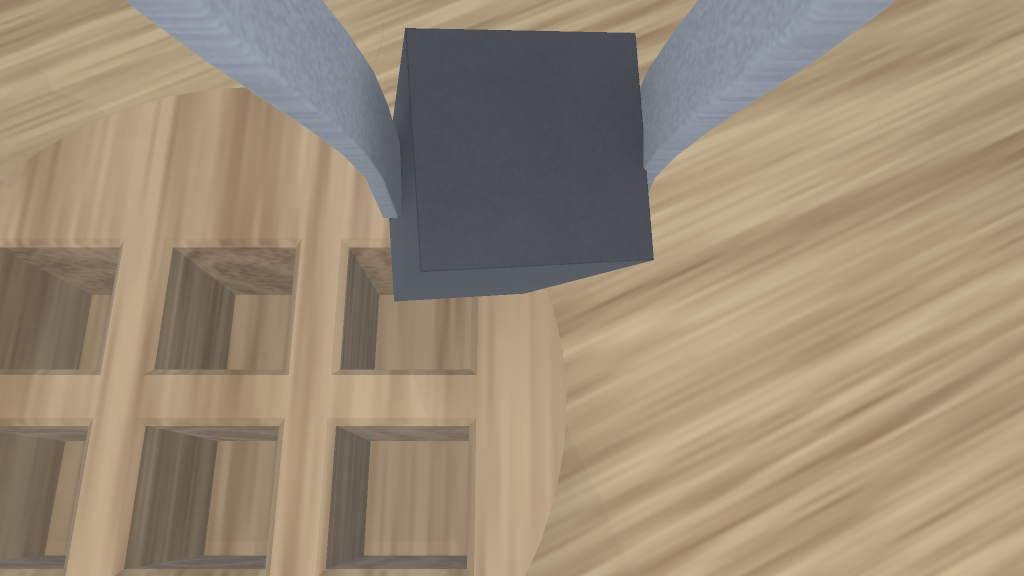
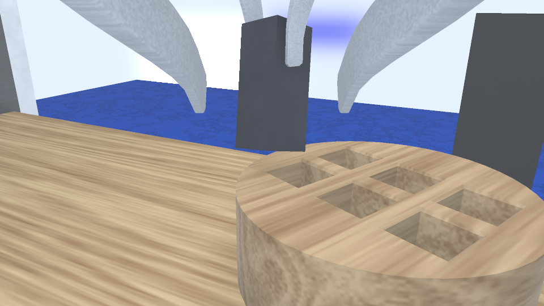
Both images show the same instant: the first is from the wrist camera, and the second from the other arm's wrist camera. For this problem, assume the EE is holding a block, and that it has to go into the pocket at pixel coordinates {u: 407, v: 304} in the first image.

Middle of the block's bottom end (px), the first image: (456, 232)
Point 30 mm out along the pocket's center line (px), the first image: (390, 272)
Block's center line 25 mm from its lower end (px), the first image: (469, 217)
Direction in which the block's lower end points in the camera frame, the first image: [-0.21, 0.07, 0.98]
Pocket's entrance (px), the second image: (300, 171)
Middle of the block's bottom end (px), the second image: (270, 149)
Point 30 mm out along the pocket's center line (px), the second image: (301, 132)
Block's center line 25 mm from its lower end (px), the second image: (272, 115)
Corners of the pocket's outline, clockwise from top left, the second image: (264, 169), (301, 159), (336, 173), (298, 186)
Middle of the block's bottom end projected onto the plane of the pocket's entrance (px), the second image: (270, 170)
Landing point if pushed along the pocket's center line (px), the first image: (460, 252)

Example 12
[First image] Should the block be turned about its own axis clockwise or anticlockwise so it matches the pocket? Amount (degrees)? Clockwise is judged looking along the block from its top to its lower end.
Clockwise, 5.5°

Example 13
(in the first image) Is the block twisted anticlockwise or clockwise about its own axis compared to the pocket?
Anticlockwise

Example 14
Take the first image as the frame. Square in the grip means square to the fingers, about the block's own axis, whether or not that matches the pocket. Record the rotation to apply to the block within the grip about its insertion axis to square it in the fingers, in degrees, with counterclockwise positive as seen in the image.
-4.1°

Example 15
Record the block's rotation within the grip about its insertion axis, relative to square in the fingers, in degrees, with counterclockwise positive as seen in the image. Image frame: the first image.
+4.1°

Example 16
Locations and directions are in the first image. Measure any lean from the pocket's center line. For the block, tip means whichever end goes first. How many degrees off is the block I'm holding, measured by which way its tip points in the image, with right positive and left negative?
-6.8°

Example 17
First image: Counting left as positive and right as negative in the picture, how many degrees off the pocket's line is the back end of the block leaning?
-6.8°

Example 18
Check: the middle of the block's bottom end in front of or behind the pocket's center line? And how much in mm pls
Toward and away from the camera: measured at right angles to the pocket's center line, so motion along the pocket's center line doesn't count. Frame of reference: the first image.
Behind, 10.1 mm

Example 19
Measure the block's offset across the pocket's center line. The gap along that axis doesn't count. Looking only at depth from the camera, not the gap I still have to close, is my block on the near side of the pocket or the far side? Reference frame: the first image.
It's on the far side.

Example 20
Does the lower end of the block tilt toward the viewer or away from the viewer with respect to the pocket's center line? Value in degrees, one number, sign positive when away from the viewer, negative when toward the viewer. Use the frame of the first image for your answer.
16.4

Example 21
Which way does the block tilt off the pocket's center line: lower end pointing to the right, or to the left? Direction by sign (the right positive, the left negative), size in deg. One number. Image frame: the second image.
-1.9

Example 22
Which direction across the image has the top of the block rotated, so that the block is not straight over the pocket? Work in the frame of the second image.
Right

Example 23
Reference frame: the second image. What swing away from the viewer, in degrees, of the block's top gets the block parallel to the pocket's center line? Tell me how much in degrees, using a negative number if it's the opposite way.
-17.6

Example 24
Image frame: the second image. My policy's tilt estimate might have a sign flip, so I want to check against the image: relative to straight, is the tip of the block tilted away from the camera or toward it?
The tip is tilted toward the camera.
